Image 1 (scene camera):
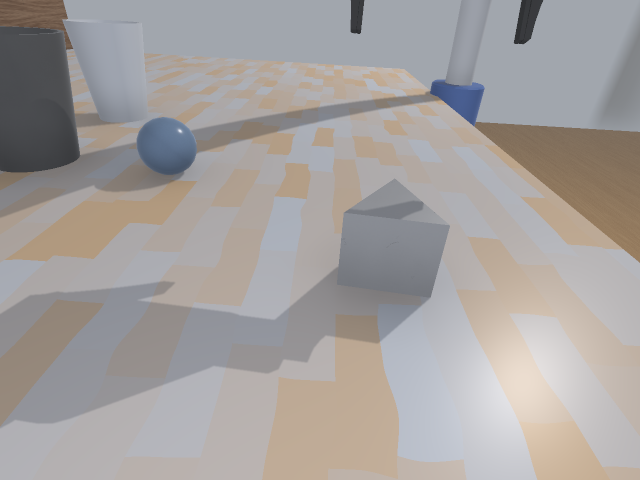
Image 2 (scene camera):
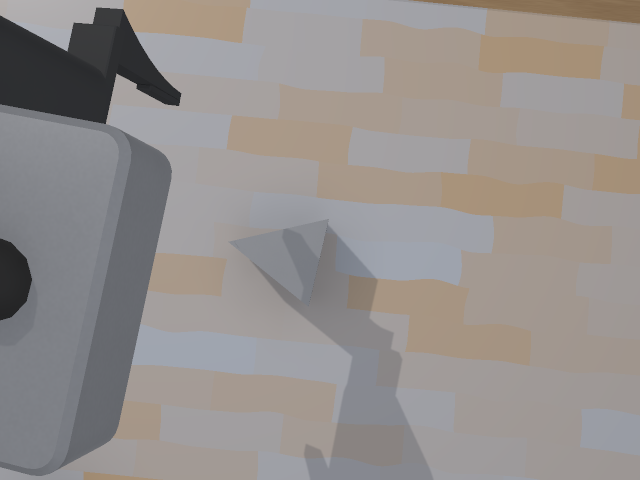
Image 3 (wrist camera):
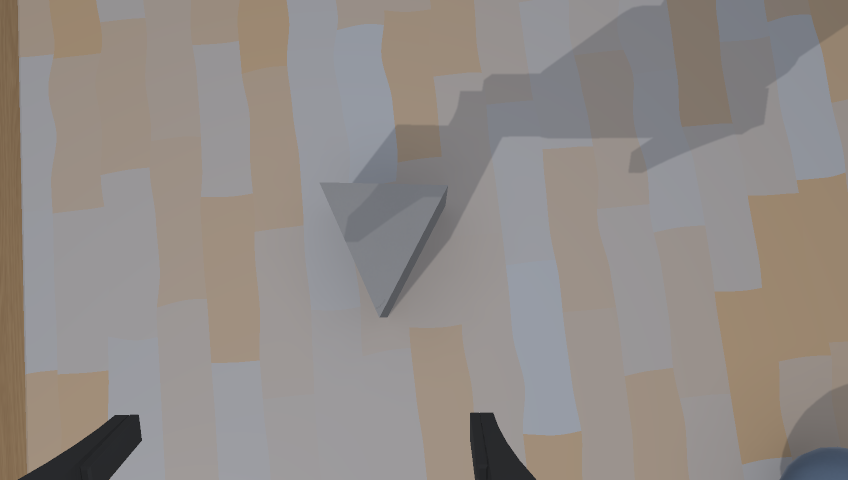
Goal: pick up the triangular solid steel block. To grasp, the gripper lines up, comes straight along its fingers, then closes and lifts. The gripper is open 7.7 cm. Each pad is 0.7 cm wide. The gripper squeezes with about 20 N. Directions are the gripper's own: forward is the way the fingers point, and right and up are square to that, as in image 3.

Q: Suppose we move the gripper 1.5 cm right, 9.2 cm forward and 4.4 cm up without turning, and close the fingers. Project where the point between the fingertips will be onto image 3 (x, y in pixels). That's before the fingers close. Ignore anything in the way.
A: (389, 184)

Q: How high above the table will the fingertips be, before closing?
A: 3.6 cm

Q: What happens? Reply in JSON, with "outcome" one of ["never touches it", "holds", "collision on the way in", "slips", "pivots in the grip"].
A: {"outcome": "holds"}

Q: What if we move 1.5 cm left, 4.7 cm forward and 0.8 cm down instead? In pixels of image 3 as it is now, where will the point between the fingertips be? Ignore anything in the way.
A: (288, 371)

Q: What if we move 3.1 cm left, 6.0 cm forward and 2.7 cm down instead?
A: (251, 408)

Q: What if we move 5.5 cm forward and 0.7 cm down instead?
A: (339, 358)

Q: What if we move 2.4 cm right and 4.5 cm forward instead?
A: (412, 348)

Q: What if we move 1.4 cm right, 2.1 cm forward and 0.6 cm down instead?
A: (372, 405)

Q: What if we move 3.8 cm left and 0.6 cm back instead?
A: (130, 441)
